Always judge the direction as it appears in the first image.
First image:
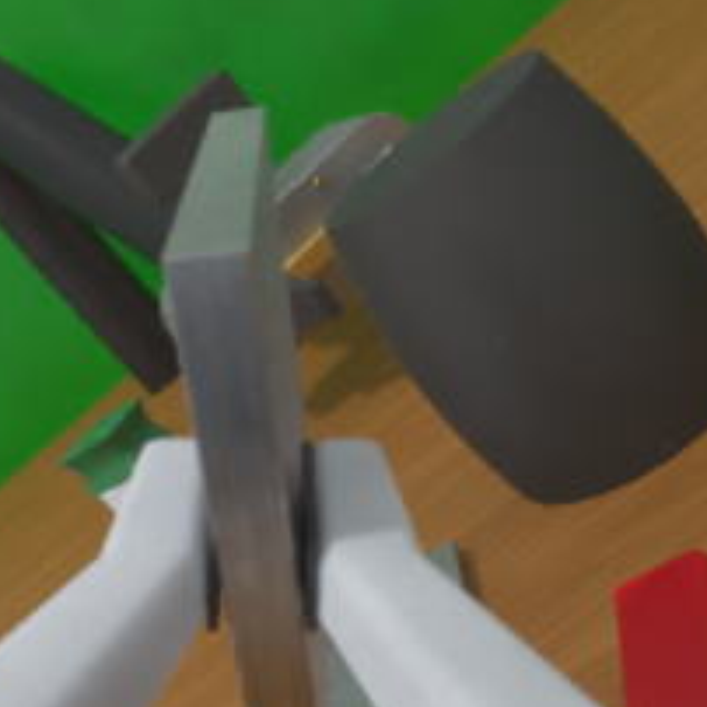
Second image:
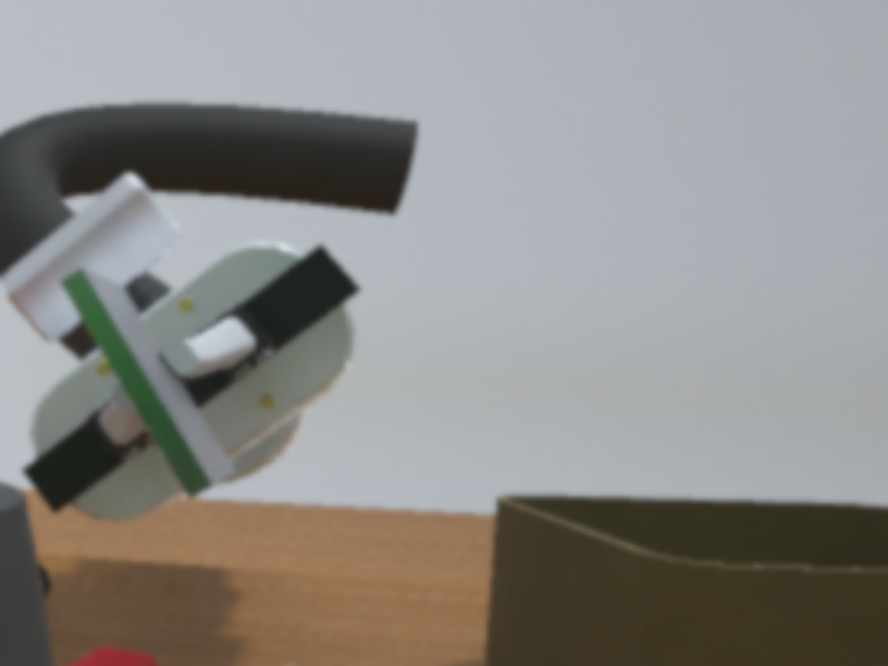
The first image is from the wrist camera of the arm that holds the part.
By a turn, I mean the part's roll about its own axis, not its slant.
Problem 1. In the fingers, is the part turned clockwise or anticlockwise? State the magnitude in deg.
anticlockwise, 7.8°
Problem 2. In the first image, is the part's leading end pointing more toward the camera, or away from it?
away
